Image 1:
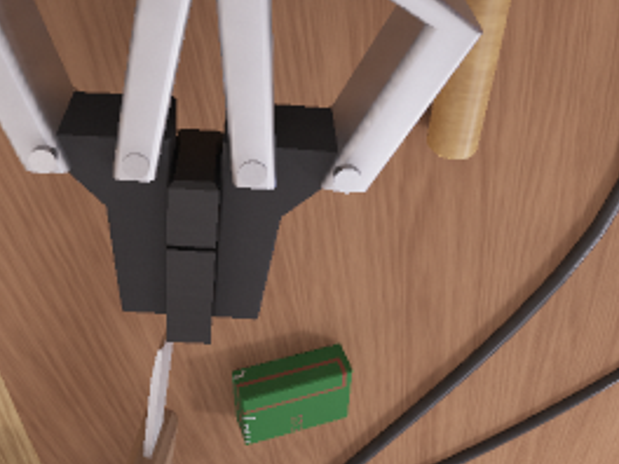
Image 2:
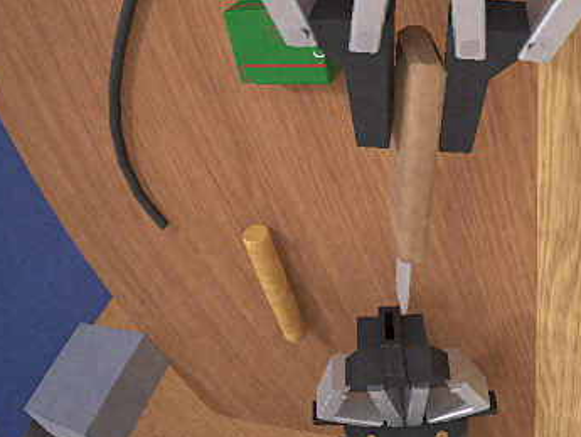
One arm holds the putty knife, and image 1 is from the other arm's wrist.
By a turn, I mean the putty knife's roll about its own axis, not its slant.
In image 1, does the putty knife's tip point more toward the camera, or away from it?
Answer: Toward

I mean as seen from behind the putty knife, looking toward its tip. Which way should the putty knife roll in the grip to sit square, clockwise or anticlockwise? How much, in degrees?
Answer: 16° clockwise
